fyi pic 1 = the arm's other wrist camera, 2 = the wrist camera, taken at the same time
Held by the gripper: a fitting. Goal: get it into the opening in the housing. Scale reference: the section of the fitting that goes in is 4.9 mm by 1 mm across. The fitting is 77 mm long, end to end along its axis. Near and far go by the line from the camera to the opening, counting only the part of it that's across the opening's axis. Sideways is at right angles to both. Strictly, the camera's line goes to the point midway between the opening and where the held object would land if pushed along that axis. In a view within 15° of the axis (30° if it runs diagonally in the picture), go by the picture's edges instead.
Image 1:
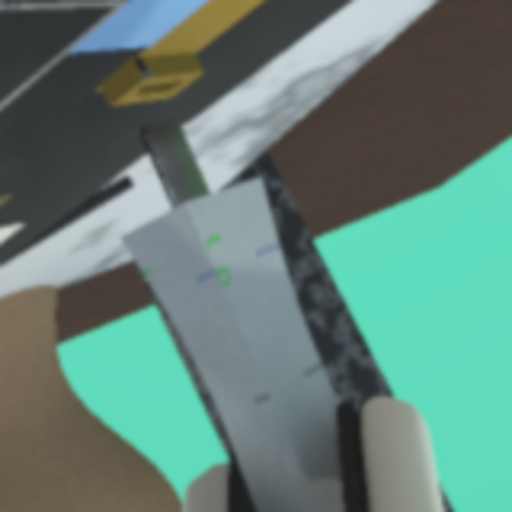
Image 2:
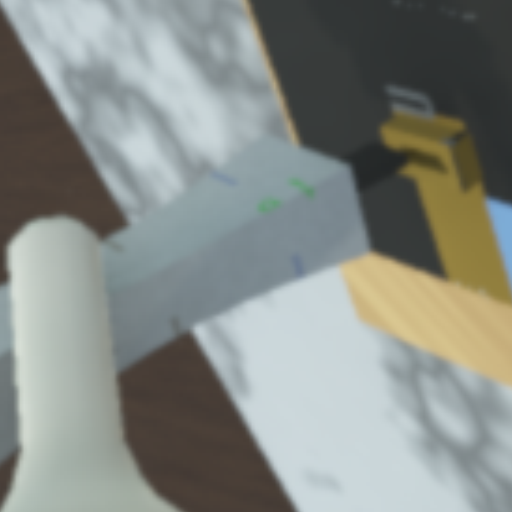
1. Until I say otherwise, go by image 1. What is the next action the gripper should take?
Tilt the fitting's tail end 3° right and 6° to the near side, pivoting on its tip. Shift the fitting 1.4 mm right and 1.5 mm to the near side. Then push it straight in.

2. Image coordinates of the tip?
(156, 124)

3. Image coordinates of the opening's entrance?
(157, 88)

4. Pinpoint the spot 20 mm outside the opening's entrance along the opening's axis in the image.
(268, 310)

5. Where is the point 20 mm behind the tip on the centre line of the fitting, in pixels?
(256, 353)

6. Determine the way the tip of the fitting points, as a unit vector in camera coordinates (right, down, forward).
[-0.41, -0.89, 0.19]

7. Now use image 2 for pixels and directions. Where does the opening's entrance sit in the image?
(422, 159)

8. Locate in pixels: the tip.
(391, 151)

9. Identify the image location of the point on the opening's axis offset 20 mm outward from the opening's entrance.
(230, 301)

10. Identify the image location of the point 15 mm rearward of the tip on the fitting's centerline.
(233, 236)

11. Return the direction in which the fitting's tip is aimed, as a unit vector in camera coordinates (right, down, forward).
[0.81, -0.42, 0.42]

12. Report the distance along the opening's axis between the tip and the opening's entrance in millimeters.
2.3 mm

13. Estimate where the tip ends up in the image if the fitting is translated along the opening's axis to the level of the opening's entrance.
(411, 136)

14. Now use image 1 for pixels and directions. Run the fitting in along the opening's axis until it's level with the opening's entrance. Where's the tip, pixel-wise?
(144, 100)

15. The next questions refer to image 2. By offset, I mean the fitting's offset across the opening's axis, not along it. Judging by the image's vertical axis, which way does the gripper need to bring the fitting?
Down

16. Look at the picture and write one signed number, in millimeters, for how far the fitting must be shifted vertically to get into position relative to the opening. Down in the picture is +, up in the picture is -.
+1.9 mm

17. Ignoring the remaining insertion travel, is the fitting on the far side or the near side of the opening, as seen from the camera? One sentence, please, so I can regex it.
It is on the near side.

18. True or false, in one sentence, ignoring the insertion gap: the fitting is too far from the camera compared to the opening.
False, it is not too far from the camera.
